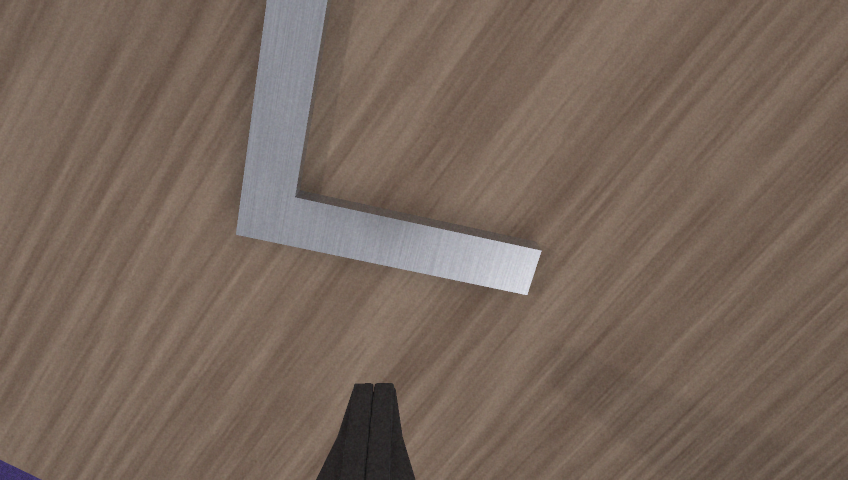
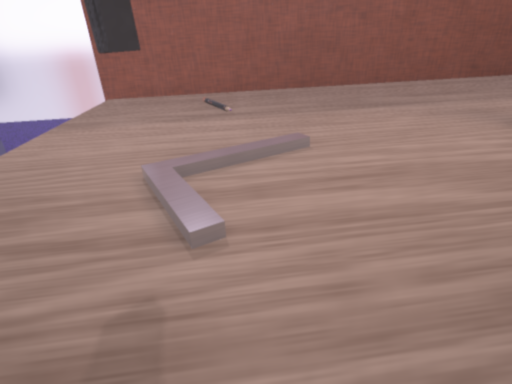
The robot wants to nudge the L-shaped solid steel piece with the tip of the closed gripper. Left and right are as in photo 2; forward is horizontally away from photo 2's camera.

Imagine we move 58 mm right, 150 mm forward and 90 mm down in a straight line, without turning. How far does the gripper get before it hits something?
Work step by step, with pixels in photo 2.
Path of the gripper's tip: (119, 51) to (246, 136)
Height above the table: 95 mm to 5 mm
Nothing is in the way.
Answer: All the way
